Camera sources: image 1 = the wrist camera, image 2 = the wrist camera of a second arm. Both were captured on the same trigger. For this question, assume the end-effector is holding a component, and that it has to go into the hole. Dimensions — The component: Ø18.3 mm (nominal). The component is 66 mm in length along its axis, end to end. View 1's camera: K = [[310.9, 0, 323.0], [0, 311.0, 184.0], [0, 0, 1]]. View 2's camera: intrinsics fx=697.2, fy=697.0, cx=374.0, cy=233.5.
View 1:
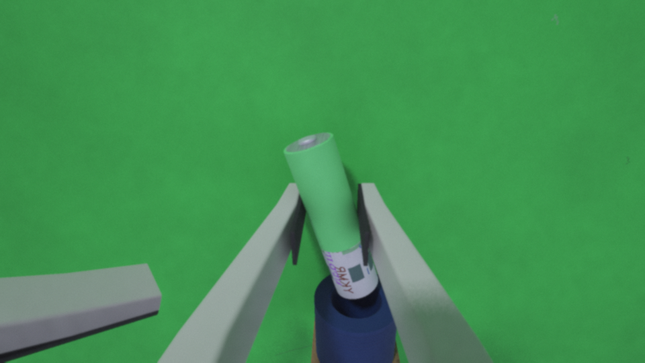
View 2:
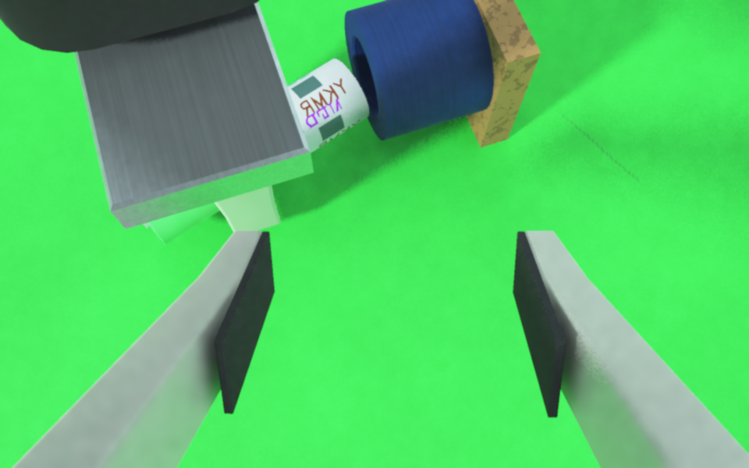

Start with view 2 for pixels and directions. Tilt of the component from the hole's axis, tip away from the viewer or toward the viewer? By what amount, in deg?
Away, 8.2 degrees
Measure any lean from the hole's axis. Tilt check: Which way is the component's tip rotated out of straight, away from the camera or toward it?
The tip is rotated 8.2° away from the camera.
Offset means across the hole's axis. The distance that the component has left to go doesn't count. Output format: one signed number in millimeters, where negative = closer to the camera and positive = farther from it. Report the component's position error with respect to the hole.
3.7
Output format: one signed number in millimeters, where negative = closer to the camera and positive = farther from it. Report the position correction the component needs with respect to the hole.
-3.7
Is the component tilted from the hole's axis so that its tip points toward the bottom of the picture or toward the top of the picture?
Up
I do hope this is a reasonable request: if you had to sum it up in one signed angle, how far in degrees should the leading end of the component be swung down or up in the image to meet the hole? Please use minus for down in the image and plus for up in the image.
-14.7°
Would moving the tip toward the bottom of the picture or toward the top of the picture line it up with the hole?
Up
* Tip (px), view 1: (357, 283)
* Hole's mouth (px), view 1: (356, 297)
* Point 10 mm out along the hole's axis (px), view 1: (356, 278)
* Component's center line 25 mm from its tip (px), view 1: (340, 235)
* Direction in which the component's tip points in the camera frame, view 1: [0.30, 0.88, 0.37]
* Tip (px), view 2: (351, 87)
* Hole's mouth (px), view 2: (364, 77)
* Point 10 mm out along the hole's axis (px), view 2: (329, 87)
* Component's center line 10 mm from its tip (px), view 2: (321, 106)
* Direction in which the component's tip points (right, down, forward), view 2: [0.81, -0.55, 0.20]
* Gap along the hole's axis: 3.8 mm
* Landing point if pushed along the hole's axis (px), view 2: (364, 84)
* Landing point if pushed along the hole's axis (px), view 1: (356, 290)
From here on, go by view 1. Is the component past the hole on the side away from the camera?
Yes
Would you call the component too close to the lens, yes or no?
No
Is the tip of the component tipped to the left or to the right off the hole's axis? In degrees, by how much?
Right, 16.8 degrees
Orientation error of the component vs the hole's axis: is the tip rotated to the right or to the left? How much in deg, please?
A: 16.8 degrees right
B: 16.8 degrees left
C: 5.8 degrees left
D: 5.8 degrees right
A
